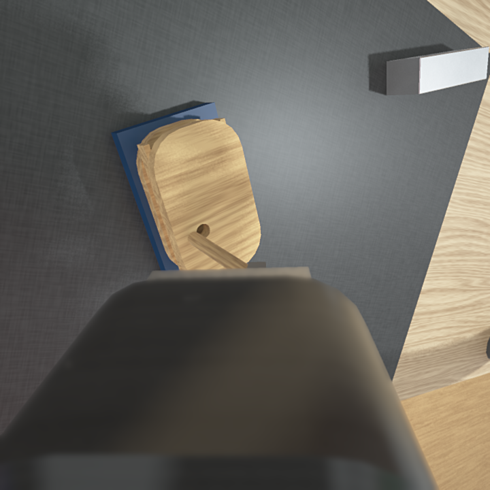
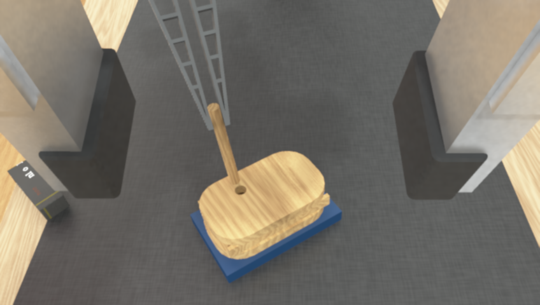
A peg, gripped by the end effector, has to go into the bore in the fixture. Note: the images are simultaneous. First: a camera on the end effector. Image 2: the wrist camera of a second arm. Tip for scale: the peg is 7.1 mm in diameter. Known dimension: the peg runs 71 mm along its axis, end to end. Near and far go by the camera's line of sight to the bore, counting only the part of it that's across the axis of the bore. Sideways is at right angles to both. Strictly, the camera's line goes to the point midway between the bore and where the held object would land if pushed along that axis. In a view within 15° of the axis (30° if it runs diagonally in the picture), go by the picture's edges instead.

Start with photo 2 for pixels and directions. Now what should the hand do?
Swing the peg's tail end 3 degrees right, pivoting on its tip. Move the peg 0.003 m right and 0.007 m to the near side. Then push it straight in.
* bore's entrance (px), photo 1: (203, 231)
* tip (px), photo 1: (193, 238)
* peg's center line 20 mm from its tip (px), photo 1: (211, 250)
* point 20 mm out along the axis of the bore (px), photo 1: (221, 240)
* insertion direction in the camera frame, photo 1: [-0.55, -0.26, 0.80]
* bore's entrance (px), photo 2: (240, 190)
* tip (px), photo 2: (235, 180)
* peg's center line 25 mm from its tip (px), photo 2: (228, 157)
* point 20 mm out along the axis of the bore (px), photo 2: (237, 171)
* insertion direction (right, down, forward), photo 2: [0.07, 0.68, 0.73]
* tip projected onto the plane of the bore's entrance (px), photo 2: (235, 183)
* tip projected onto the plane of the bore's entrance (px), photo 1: (191, 236)
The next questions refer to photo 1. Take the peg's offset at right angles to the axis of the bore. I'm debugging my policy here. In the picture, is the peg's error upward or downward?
Downward
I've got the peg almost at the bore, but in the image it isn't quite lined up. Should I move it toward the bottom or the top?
top
